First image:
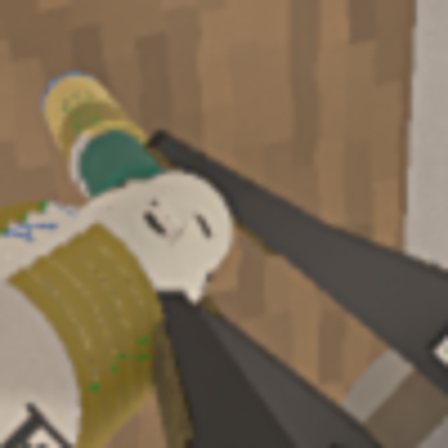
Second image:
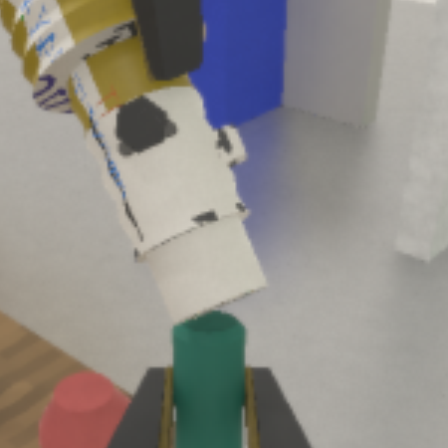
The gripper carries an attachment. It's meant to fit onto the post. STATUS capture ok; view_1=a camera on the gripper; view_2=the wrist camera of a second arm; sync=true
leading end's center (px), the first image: (180, 225)
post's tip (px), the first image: (139, 204)
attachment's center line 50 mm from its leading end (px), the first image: (62, 311)
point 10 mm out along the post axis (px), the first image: (147, 216)
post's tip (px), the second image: (209, 320)
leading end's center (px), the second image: (221, 305)
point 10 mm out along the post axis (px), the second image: (209, 278)
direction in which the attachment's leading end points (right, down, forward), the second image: [0.39, 0.92, 0.03]
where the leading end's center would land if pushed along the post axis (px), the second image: (221, 334)
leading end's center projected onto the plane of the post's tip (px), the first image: (174, 216)

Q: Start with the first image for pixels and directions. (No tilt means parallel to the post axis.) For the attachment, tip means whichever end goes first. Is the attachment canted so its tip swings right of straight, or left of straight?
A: Right

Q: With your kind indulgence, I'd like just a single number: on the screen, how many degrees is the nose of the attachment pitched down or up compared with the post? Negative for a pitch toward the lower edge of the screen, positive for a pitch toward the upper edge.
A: +3°

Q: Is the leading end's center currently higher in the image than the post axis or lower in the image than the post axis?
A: lower

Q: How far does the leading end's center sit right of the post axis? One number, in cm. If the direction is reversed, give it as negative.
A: 0.72

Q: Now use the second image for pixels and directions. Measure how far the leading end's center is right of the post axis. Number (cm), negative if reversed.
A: 0.26

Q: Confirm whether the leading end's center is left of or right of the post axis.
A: right
